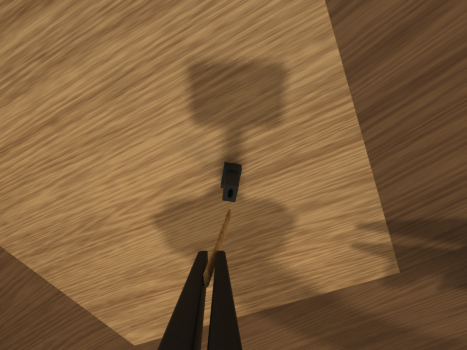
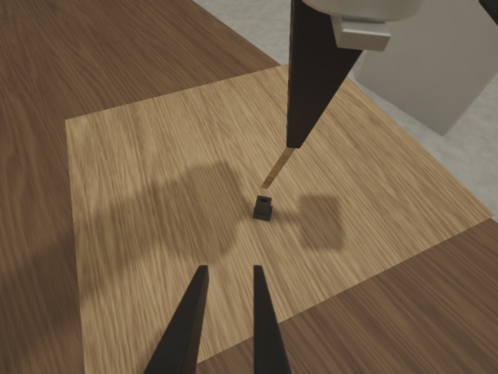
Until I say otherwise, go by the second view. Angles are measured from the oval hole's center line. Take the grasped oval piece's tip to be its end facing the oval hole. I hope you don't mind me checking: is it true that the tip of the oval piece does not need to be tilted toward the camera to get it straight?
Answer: Yes
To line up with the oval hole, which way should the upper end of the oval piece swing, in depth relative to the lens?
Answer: Toward the lens
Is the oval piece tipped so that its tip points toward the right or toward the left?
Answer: Its tip points toward the left.
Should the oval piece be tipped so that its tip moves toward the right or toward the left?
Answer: Its tip should move toward the right.
